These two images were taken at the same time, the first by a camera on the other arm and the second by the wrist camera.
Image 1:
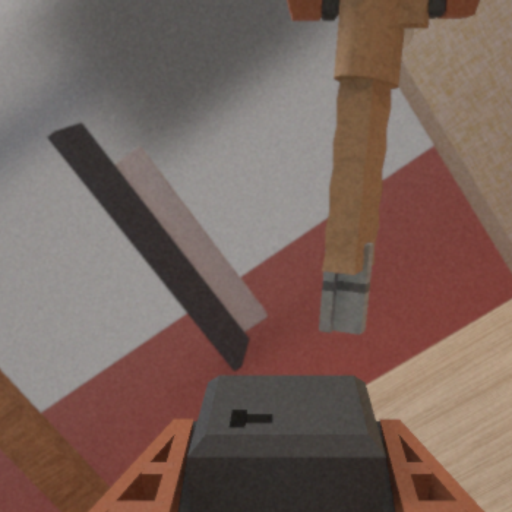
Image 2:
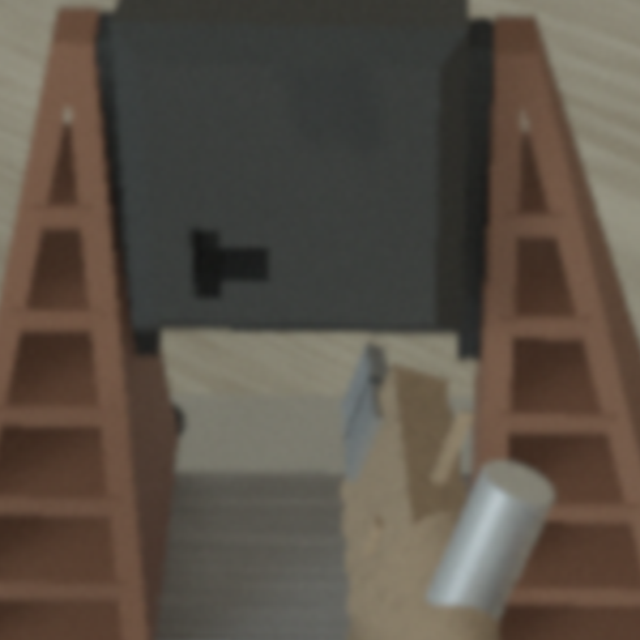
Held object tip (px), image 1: (343, 330)
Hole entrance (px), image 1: (251, 418)
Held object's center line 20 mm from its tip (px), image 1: (359, 159)
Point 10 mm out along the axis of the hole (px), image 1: (250, 346)
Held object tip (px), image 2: (387, 381)
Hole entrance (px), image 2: (230, 264)
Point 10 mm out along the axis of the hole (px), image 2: (218, 334)
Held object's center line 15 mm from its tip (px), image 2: (400, 494)
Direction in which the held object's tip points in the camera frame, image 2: [-0.09, -0.51, 0.85]
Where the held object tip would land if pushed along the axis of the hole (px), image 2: (390, 290)
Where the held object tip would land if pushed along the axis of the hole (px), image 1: (340, 424)
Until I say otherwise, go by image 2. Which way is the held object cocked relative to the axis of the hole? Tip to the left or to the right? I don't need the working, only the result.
Left
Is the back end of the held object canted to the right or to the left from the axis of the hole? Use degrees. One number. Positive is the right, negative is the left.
4
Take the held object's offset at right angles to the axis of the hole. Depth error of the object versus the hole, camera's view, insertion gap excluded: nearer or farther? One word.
farther
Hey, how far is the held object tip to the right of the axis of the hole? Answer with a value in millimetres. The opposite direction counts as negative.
11.6
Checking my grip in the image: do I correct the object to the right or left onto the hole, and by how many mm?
Left, 11.6 mm
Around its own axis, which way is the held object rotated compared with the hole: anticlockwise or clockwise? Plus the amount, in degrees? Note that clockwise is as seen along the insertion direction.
20° clockwise
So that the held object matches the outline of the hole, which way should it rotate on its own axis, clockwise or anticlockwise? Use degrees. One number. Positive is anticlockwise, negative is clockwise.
20
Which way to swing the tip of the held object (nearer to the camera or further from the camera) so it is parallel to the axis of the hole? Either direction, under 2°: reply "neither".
Nearer
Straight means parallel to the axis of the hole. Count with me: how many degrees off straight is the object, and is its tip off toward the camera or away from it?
4 degrees, away from the camera.
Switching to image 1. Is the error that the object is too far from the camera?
No
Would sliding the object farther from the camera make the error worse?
No
